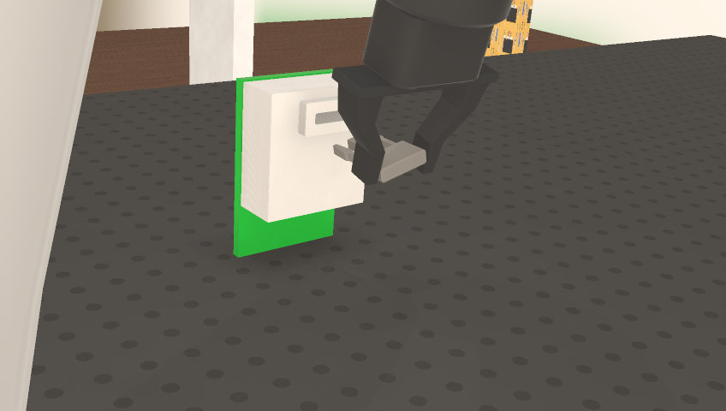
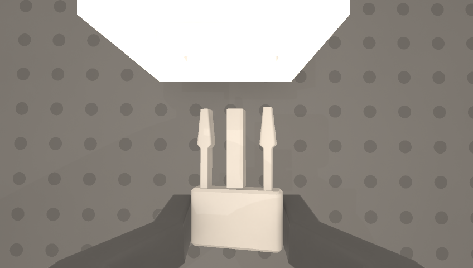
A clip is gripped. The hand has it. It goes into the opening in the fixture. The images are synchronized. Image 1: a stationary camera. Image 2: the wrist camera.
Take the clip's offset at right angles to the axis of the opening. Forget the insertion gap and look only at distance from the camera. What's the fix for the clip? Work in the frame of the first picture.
Move it toward the camera.

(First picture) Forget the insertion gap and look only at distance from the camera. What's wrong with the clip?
Too far from the camera.

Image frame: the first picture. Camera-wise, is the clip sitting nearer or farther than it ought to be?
farther

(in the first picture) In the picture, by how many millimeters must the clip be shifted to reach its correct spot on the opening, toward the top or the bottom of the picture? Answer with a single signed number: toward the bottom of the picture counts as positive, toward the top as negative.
-10.4 mm

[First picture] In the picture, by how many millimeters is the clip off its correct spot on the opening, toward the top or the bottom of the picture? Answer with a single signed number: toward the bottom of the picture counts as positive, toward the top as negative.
+10.4 mm

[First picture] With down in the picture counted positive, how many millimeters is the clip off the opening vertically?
10.4 mm

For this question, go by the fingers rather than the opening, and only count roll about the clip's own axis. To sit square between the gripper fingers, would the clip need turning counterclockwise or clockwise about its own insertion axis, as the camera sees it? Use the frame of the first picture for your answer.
Clockwise

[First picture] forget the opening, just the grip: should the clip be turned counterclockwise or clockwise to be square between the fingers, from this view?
clockwise

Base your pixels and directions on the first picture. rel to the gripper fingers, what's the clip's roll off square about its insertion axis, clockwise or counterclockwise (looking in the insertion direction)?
counterclockwise

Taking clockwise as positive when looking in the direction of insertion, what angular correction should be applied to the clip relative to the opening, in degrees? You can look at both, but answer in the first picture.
13°

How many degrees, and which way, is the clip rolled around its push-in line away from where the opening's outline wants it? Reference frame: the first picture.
13° counterclockwise.

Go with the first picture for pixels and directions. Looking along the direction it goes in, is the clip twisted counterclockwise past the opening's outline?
Yes.
